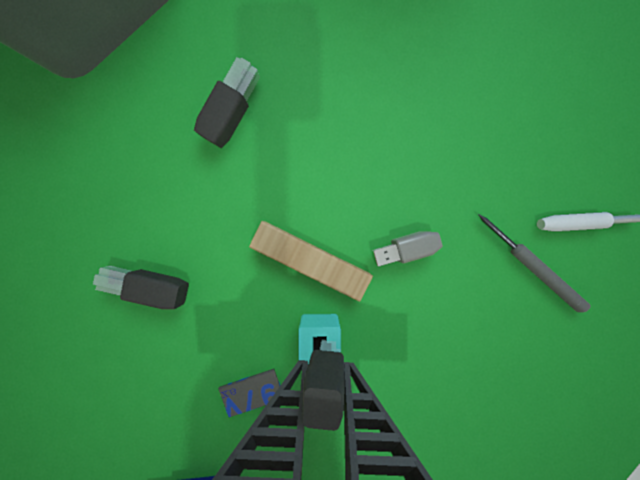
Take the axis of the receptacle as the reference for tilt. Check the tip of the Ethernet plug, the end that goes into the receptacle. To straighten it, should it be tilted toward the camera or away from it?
Toward the camera
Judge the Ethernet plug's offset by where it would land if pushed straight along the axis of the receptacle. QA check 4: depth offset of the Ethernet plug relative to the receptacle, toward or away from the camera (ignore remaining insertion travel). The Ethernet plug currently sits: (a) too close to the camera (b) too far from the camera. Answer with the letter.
b
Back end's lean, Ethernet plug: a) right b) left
b
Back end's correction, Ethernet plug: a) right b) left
a
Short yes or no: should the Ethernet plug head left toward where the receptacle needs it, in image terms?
Yes
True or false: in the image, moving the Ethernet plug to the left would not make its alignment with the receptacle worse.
True
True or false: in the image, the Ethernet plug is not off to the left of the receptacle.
True
